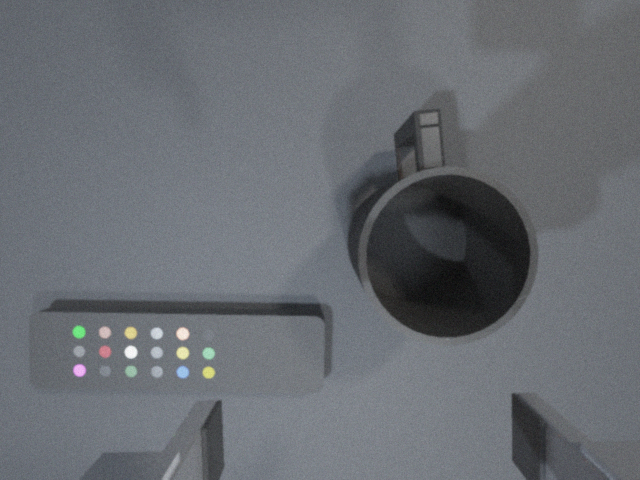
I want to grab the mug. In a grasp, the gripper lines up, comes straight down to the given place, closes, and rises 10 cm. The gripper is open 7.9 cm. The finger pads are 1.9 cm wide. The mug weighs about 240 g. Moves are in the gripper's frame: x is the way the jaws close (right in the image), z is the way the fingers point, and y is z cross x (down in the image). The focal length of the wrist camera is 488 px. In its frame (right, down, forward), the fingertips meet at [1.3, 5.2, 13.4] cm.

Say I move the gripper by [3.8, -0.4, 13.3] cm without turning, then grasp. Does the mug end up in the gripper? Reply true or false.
false

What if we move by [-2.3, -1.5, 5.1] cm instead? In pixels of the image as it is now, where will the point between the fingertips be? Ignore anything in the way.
[293, 333]

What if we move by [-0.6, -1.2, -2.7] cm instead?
[347, 432]
